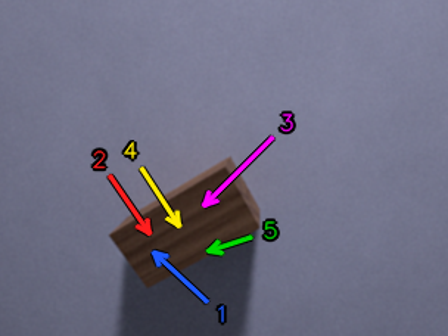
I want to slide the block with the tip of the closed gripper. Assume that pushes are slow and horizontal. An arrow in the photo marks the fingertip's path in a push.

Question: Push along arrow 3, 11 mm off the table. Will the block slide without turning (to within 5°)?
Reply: Yes
